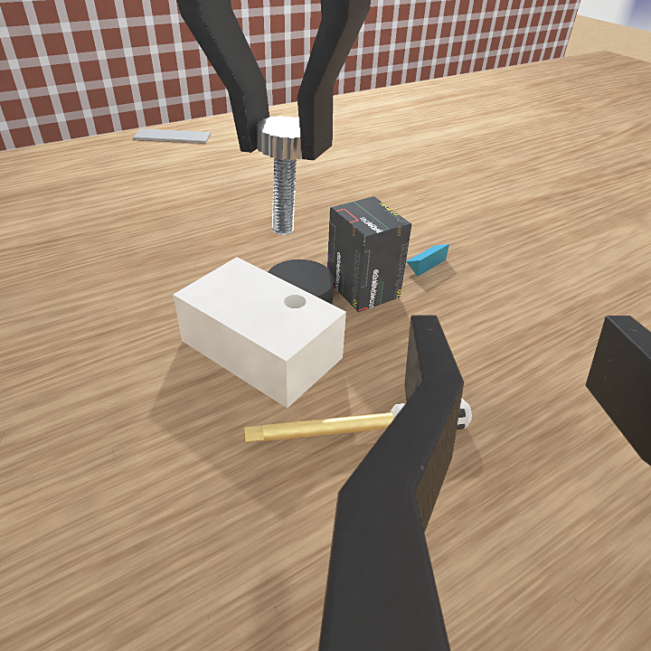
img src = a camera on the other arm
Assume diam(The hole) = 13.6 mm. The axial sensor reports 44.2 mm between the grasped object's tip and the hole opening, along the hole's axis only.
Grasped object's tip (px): (282, 230)
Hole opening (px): (295, 301)
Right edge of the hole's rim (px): (306, 301)
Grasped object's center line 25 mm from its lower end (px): (284, 188)
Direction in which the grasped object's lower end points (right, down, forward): [-0.09, 0.76, 0.65]
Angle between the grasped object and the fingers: 8°
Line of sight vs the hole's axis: 52°
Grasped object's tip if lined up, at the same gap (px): (294, 237)
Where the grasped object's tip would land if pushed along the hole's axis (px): (284, 293)

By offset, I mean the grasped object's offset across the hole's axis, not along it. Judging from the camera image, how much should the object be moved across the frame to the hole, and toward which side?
6.6 mm toward the right

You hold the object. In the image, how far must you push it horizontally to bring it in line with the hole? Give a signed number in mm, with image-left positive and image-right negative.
-6.6 mm

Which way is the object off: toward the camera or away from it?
Away from the camera, 8.2 mm.

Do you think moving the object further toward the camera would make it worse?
No

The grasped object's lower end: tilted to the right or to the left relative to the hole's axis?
Left

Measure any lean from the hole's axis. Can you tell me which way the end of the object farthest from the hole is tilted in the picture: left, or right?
Right
